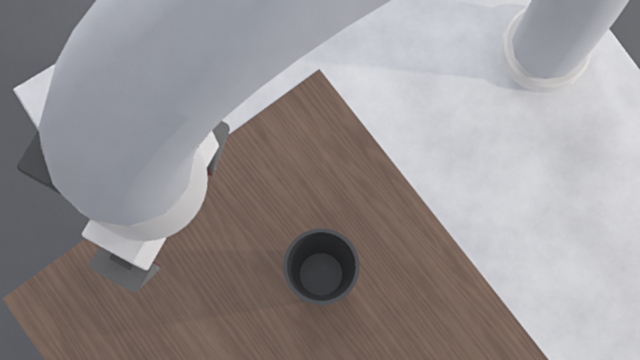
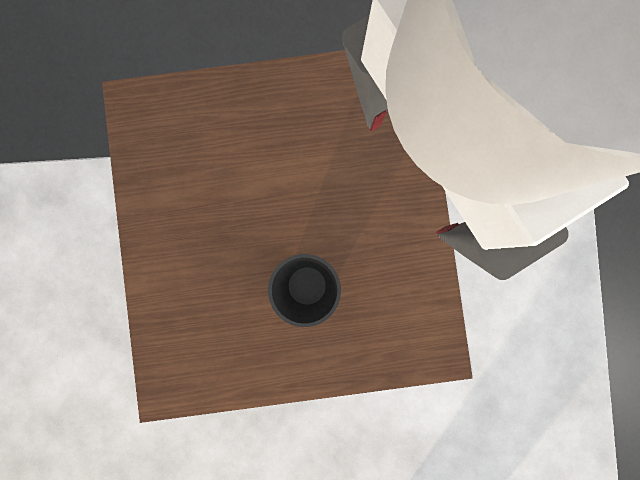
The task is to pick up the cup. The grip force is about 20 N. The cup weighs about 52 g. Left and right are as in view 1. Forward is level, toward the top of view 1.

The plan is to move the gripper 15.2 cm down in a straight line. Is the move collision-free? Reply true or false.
true
